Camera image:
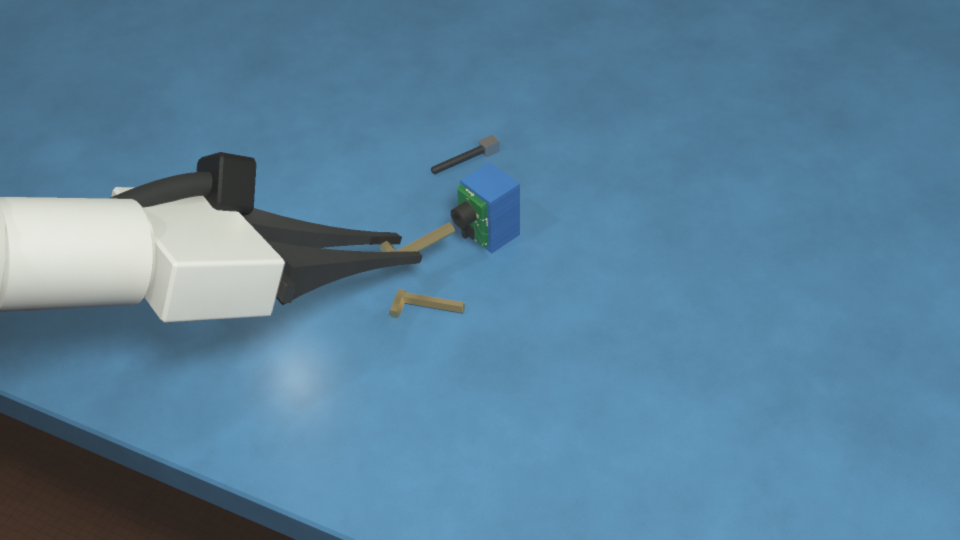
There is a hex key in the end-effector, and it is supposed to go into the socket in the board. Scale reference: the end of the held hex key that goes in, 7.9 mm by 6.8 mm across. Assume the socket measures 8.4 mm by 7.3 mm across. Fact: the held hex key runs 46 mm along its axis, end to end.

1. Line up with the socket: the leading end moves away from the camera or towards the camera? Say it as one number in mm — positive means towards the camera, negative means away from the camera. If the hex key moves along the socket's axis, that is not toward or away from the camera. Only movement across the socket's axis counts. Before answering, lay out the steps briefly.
Leading end at x=452, y=227, socket at x=457, y=218
Gap along the axis ≈ 9.2 mm
Pushed straight in, it lands at x=463, y=220
Its miss has a component of 4.2 px towards the camera
Scale that way ≈ 0.69 px/mm
Offset = 4.2 / 0.69 = 6.1 mm
Answer: -6.1

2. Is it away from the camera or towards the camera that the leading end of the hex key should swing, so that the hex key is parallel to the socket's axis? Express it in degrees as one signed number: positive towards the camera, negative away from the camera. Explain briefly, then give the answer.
Leading end at x=452, y=227
30 mm back along its center line: x=412, y=249
If it were straight, that would be at x=416, y=250
The difference has a component of 3.6 px away from the camera
At about 0.63 px/mm, that's 3.6 / 0.63 = 5.7 mm
Its tail end leans asin(5.7 / 30) = 11° that way, so its leading end points towards the camera
Answer: -11

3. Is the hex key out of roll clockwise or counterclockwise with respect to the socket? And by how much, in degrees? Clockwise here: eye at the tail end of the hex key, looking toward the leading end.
Can't tell exactly from this view: somewhere between 3 deg counterclockwise and 41 deg counterclockwise. A closer look or another angle would help.

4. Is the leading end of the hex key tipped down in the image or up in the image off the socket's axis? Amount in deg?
Down, 4 deg

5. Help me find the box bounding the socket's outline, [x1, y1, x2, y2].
[453, 213, 461, 224]

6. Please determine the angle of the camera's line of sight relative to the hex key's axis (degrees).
75 deg

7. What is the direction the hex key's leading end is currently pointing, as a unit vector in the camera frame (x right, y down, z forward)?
[0.84, -0.47, 0.26]

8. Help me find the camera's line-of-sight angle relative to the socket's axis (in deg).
64 deg

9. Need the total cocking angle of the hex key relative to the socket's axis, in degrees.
12 deg
